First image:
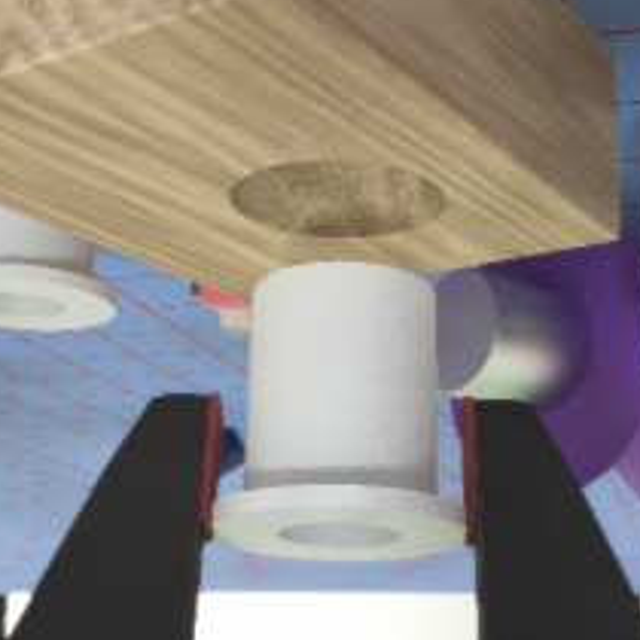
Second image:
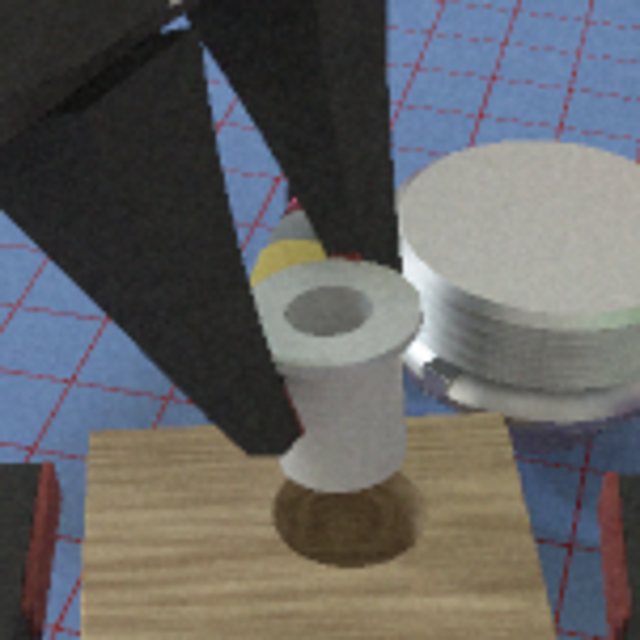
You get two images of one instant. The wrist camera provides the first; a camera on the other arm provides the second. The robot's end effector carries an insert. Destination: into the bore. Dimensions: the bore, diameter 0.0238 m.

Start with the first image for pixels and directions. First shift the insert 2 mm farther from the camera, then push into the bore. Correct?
Not yet. Tilt the insert's back end 6° farther from the camera, pivoting on its leading end. Then make that move, and guide it straight in.
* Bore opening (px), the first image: [338, 202]
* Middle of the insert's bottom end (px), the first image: [344, 298]
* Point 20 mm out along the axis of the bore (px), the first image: [334, 380]
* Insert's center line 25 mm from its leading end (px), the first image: [339, 531]
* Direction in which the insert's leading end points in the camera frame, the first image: [0.01, -0.94, 0.34]
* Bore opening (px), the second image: [349, 511]
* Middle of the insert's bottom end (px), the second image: [342, 449]
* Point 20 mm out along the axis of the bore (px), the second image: [352, 414]
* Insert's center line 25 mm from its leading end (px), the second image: [329, 313]
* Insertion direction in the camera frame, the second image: [-0.02, 0.74, 0.67]
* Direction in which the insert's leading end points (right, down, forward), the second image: [0.07, 0.77, 0.63]
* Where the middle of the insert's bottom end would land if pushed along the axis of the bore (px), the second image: [341, 503]
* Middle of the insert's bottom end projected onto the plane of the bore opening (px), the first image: [346, 195]
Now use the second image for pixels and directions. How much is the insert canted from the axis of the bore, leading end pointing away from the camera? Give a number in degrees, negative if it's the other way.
-3
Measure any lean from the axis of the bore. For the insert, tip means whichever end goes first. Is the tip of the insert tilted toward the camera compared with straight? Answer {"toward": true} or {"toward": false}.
{"toward": true}
